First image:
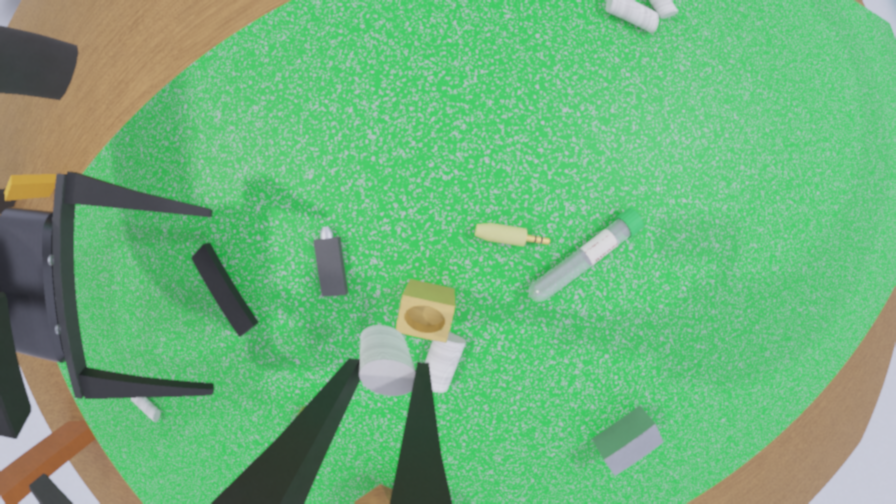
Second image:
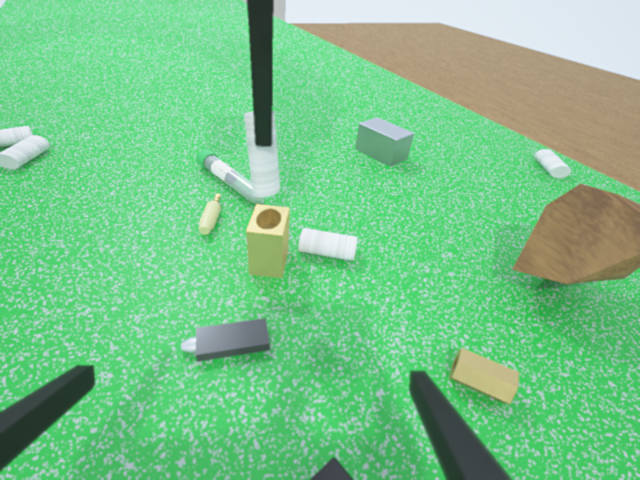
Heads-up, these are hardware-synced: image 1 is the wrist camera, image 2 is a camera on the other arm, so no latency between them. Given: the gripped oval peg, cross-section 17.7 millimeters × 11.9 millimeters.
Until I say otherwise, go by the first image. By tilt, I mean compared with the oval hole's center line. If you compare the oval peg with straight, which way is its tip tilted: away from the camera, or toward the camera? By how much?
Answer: Away from the camera, 8 degrees
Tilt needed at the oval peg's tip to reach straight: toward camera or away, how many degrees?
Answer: Toward, 8°
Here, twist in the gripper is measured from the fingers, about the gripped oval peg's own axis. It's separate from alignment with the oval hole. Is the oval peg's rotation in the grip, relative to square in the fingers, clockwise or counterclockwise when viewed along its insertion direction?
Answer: Clockwise
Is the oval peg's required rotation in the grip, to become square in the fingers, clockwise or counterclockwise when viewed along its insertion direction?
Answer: Counterclockwise
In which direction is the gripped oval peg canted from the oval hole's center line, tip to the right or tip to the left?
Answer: left
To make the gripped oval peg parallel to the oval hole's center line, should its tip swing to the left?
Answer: no
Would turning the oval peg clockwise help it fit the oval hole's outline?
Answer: No.
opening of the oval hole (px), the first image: (424, 319)
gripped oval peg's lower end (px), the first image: (383, 340)
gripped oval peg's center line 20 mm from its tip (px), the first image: (386, 360)
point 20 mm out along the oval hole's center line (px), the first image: (421, 337)
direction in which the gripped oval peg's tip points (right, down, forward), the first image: [-0.24, -0.08, 0.97]
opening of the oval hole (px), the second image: (268, 218)
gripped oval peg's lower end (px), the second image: (266, 190)
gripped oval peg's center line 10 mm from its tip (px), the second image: (264, 168)
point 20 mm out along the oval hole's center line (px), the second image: (268, 186)
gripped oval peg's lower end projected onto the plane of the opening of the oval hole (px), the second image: (267, 235)
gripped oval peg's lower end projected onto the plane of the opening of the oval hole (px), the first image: (393, 316)
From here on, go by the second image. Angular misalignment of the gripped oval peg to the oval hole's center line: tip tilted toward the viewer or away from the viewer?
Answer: toward
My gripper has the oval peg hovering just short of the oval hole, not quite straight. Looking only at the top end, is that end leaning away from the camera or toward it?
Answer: Away from the camera.
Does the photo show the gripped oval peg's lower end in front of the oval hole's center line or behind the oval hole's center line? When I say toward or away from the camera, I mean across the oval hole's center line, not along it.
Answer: in front
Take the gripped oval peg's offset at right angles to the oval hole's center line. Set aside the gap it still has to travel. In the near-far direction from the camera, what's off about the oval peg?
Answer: It's too near the camera.
